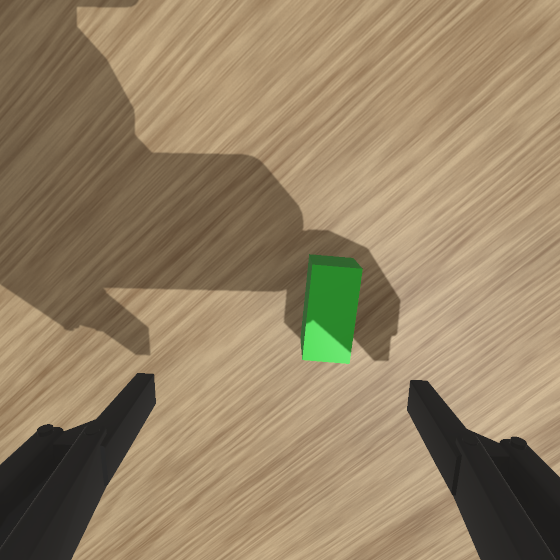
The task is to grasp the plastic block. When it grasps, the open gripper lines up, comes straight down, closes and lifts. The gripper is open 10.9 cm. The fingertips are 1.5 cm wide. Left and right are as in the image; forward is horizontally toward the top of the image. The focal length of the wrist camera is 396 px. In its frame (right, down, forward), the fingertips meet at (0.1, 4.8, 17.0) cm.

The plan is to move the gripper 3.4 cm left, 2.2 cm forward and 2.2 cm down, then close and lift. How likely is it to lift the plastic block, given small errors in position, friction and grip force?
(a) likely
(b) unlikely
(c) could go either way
b
